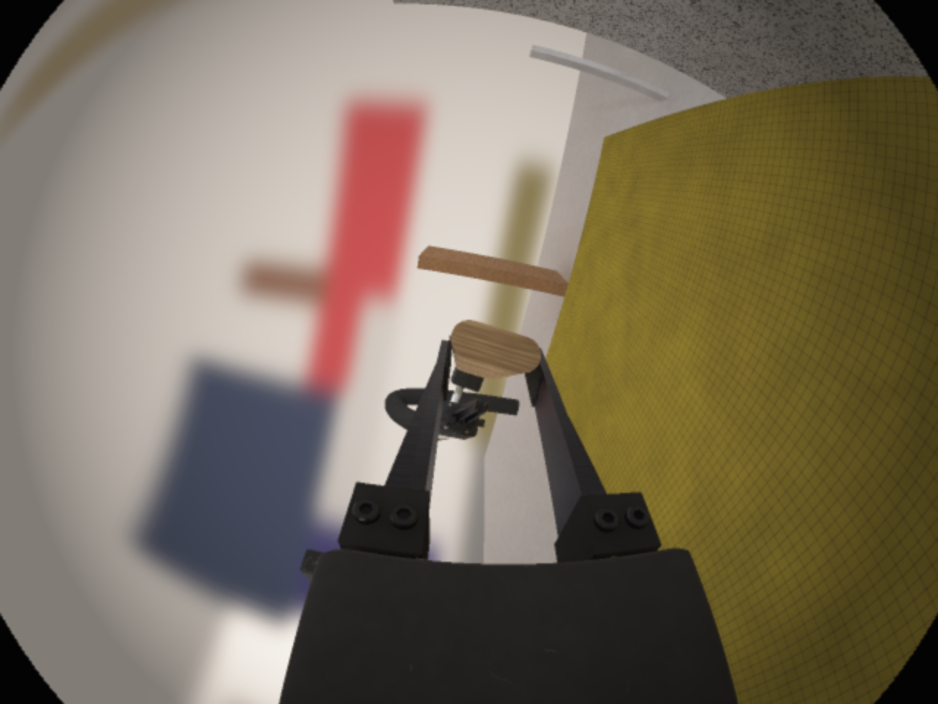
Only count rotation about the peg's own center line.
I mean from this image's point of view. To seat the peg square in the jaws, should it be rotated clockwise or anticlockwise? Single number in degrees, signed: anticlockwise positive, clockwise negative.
+12.7
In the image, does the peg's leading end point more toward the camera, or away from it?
Away
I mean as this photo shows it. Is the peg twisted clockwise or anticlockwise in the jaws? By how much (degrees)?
Clockwise, 12.7°
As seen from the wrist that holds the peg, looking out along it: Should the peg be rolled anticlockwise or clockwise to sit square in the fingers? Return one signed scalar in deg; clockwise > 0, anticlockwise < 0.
-12.7
